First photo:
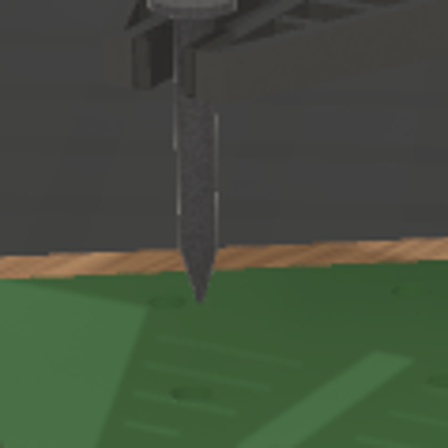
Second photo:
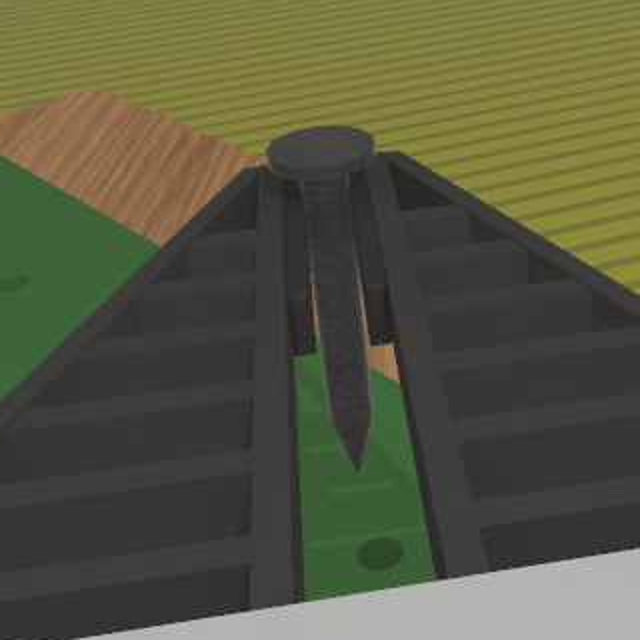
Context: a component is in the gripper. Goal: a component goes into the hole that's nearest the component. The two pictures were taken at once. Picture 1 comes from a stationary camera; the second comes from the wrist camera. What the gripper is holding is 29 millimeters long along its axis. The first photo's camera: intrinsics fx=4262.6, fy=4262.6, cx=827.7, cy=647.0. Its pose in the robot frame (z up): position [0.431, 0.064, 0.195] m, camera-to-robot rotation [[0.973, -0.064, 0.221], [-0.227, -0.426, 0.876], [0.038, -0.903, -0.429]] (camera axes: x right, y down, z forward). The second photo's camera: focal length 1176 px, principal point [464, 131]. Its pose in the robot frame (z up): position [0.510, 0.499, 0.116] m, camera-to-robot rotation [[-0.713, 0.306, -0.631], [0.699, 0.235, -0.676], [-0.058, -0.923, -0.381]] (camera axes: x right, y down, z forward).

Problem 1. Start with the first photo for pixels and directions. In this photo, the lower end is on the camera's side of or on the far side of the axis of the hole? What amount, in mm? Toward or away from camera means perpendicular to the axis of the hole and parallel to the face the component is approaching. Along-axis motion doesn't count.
Camera's side, 0.5 mm

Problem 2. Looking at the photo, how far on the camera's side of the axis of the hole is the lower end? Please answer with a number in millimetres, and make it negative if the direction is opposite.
0.5

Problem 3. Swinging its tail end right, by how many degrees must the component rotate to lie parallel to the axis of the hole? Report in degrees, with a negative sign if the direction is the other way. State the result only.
0

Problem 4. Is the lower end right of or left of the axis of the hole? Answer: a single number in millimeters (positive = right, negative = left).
1.0

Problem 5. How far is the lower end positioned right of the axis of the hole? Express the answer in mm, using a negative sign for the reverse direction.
1.0

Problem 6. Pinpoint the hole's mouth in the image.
[191, 393]

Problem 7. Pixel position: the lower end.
[200, 302]

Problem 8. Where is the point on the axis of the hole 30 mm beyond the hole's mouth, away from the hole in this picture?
[182, 83]

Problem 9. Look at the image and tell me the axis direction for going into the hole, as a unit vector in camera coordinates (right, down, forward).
[-0.04, 0.90, 0.43]

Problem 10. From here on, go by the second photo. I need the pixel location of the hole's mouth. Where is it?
[380, 553]

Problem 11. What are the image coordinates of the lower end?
[357, 469]

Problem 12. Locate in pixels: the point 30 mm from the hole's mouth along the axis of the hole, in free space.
[347, 245]

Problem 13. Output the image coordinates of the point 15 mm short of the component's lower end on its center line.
[339, 313]

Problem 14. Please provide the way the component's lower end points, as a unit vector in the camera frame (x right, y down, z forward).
[0.06, 0.92, 0.38]

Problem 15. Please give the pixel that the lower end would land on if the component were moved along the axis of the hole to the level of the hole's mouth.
[367, 556]

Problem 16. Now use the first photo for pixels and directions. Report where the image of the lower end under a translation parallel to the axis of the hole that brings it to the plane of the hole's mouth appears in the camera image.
[202, 395]
